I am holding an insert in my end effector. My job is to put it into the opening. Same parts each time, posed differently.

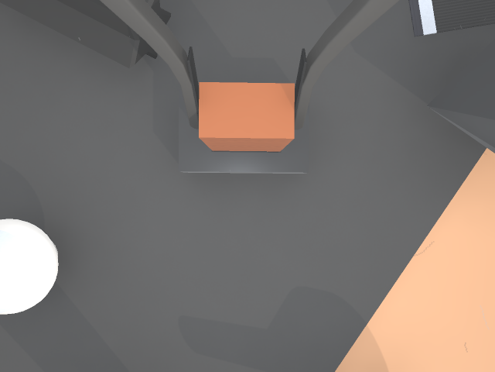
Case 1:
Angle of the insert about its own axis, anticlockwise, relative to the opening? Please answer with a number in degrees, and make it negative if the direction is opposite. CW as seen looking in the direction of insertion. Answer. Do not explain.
0.0
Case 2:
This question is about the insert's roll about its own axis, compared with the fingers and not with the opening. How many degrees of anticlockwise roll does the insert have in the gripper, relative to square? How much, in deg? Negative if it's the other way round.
0.0
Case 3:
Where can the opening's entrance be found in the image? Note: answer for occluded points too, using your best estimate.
(246, 131)
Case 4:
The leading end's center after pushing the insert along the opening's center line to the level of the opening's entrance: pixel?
(246, 131)

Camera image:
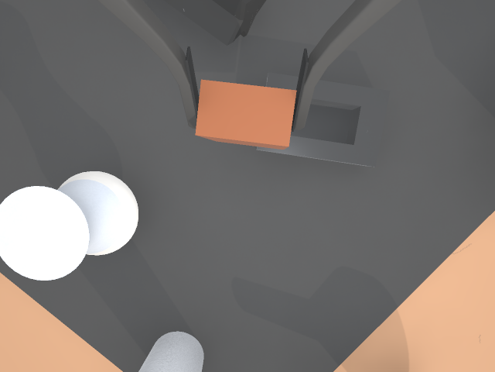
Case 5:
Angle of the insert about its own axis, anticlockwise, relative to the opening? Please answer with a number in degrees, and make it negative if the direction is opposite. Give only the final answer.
1.2
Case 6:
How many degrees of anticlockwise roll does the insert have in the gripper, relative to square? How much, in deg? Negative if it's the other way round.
-6.6
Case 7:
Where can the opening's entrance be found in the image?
(325, 120)
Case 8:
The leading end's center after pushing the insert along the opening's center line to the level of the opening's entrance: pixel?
(252, 127)

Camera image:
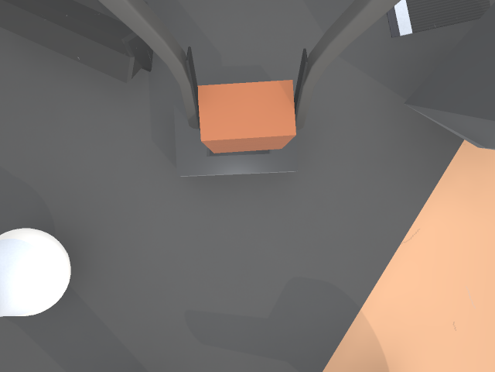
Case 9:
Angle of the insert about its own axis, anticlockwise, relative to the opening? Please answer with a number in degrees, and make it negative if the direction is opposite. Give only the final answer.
1.3
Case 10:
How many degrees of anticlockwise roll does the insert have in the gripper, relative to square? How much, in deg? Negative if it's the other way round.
4.3
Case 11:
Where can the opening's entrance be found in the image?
(238, 135)
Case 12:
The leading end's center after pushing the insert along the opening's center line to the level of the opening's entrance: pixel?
(246, 135)

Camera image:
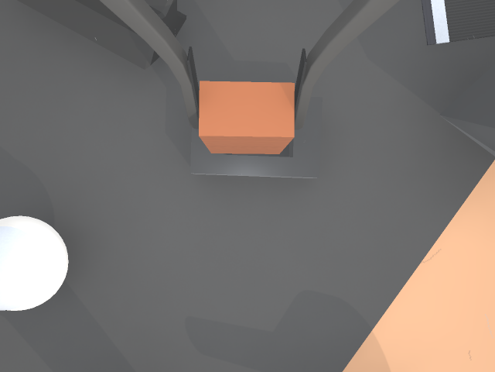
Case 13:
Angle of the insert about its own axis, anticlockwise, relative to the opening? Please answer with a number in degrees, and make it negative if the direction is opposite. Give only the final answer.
1.5
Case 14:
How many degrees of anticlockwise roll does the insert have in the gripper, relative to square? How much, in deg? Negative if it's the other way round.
0.0
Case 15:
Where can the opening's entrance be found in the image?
(258, 135)
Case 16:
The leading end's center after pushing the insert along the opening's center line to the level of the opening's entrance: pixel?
(245, 134)
